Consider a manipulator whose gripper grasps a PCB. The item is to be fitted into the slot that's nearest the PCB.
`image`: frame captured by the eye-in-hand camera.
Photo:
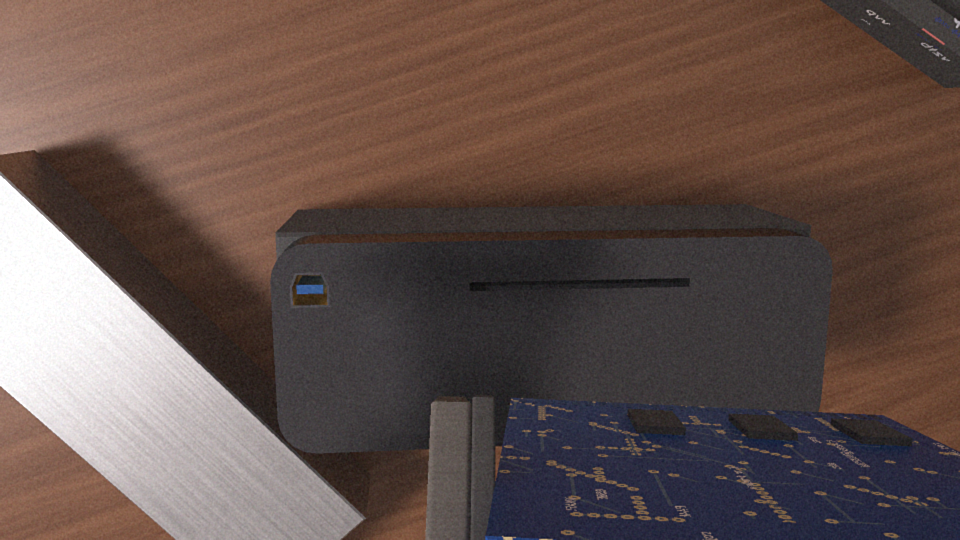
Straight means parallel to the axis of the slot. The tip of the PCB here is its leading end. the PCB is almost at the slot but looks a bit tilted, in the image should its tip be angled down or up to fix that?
its tip should be angled up.
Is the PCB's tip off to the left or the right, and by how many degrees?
The right, 9°
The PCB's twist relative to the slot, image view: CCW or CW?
CW
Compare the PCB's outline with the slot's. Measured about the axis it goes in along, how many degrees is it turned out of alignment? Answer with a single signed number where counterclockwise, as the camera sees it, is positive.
-2 degrees
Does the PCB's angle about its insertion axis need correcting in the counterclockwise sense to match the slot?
Yes.
